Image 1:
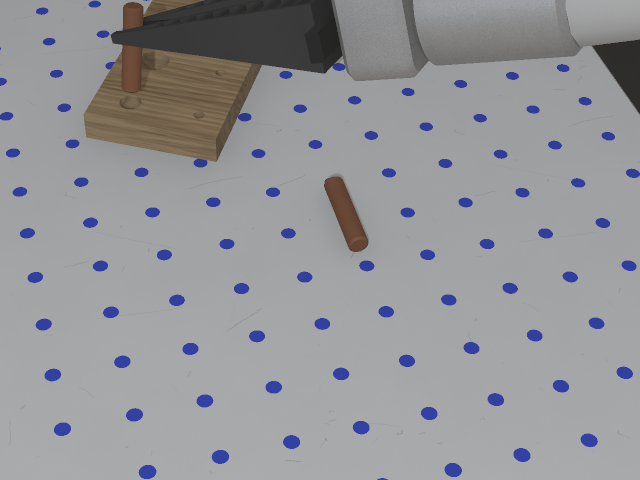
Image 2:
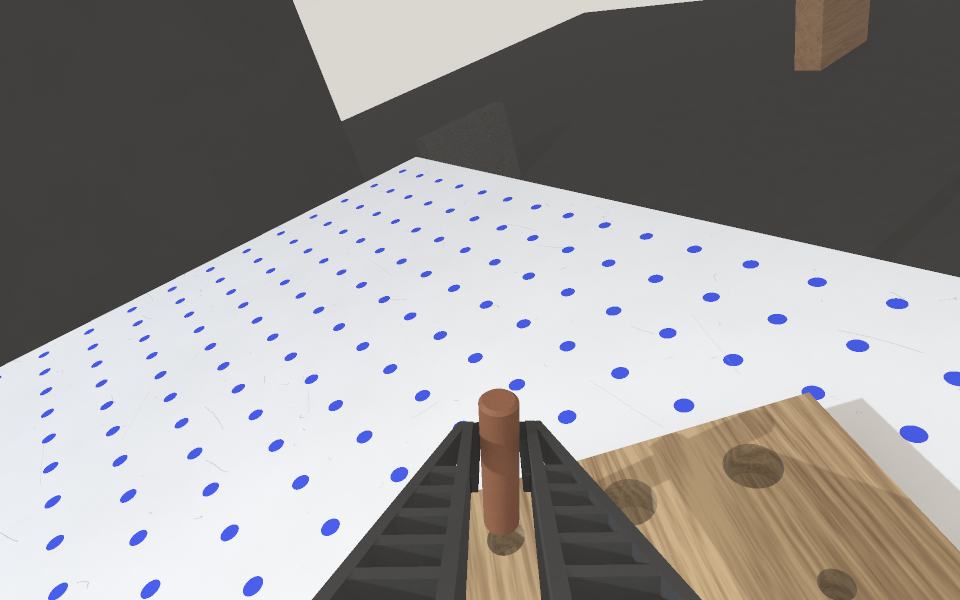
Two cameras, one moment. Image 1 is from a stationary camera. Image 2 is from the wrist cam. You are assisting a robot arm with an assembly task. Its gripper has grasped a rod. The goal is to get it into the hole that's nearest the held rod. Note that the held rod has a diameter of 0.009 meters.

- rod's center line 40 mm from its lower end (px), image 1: (133, 7)
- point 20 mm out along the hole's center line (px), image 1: (127, 67)
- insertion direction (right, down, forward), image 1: [-0.03, 0.72, 0.70]
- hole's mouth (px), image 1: (130, 102)
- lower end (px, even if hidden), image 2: (501, 522)
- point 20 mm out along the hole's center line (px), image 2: (486, 488)
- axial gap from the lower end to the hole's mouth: 7 mm
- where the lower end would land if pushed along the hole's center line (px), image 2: (508, 539)
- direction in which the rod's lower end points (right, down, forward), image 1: [-0.10, 0.85, 0.52]
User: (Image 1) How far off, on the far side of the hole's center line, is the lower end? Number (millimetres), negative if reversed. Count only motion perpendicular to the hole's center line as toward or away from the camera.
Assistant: 0
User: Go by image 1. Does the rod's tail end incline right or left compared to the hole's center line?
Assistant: right
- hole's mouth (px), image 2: (506, 537)
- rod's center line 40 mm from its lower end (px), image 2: (498, 403)
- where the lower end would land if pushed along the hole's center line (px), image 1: (132, 102)
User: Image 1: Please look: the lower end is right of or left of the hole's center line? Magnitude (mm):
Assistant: right, 1 mm
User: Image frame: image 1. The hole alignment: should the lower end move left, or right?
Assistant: left
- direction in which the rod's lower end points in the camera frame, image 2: [0.03, 0.85, 0.53]
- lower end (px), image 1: (131, 89)
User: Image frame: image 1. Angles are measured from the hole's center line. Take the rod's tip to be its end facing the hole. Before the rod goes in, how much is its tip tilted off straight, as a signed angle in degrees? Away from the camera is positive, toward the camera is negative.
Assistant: -12°
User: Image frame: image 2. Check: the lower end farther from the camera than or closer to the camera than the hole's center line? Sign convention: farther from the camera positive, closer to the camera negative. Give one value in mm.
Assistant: -1
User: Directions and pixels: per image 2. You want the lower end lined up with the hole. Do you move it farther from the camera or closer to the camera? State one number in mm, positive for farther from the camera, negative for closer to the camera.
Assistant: 1
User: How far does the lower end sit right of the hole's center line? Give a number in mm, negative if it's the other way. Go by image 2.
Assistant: 0
